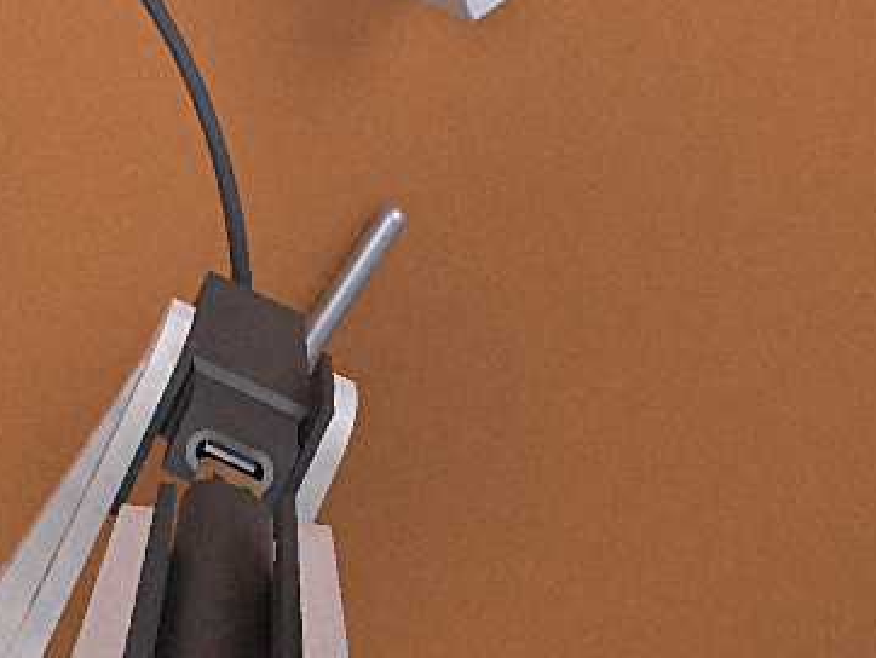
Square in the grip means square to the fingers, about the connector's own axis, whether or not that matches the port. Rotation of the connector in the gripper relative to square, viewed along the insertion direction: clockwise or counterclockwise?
Clockwise
